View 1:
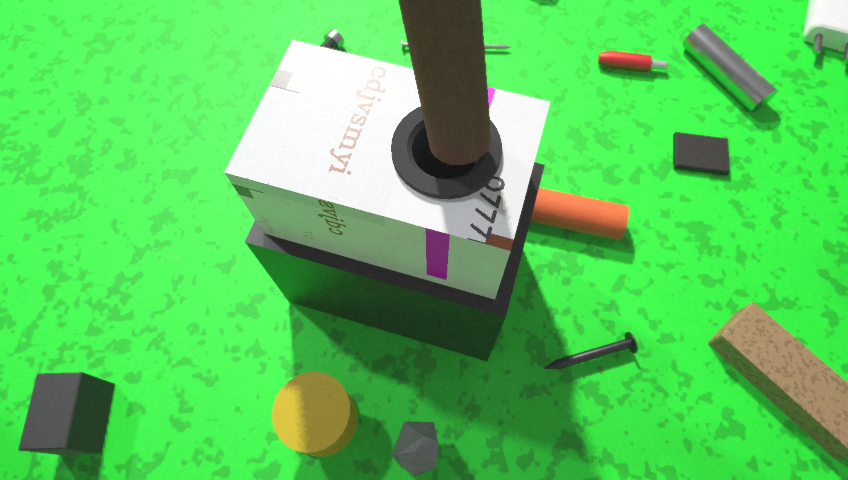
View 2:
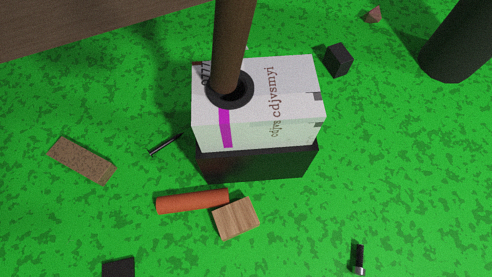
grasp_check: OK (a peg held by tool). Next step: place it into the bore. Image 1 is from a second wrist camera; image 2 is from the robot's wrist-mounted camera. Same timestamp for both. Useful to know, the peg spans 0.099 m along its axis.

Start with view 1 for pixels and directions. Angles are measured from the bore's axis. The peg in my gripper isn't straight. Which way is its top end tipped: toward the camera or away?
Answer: Away from the camera.
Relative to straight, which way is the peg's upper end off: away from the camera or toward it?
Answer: Its upper end is off away from the camera.
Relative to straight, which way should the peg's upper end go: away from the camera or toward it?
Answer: Its upper end should go toward the camera.
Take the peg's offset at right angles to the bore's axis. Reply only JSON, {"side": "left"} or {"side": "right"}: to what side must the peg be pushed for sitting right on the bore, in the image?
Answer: {"side": "left"}
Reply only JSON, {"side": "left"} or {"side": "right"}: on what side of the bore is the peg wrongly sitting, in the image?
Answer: {"side": "right"}
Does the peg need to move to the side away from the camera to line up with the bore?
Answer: Yes
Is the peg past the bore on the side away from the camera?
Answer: No
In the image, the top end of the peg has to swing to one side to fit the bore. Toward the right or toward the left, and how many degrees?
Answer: Toward the right, 8°
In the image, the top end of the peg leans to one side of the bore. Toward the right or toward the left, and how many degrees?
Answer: Toward the left, 8°
